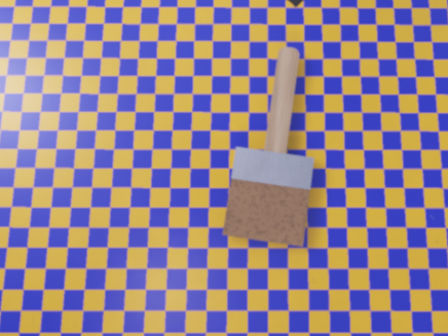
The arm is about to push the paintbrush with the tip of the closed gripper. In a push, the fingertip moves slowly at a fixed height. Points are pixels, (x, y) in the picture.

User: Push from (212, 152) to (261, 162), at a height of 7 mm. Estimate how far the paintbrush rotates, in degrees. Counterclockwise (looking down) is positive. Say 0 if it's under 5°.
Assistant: 0
